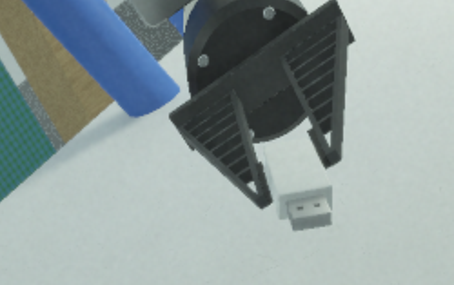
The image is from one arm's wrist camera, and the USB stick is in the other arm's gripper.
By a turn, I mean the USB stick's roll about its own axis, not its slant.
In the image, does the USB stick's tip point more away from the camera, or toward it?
toward

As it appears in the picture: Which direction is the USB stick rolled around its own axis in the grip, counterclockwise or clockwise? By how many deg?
clockwise, 25°

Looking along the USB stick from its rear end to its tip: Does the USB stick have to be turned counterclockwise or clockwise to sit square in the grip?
clockwise

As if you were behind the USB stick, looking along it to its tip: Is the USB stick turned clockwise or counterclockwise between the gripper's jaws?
counterclockwise

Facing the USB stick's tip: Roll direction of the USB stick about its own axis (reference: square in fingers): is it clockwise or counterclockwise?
clockwise
